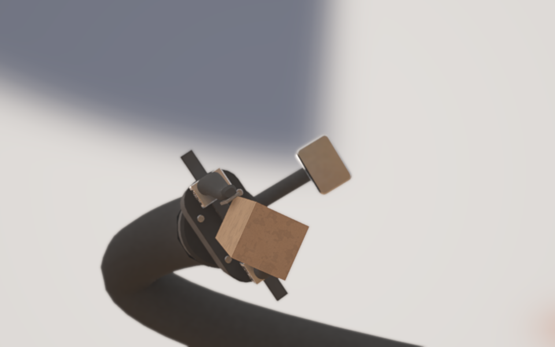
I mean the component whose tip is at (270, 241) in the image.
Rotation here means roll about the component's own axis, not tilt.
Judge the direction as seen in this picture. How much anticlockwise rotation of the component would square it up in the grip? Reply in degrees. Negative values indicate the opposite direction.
-31.7

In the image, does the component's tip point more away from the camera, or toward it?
toward

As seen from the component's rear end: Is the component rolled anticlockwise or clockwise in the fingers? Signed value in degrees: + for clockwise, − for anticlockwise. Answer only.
31.7

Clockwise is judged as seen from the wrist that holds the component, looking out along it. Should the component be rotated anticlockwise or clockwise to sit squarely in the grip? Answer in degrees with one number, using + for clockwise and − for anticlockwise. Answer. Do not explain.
-31.7

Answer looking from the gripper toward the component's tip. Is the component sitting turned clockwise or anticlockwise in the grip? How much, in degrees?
31.7 degrees clockwise
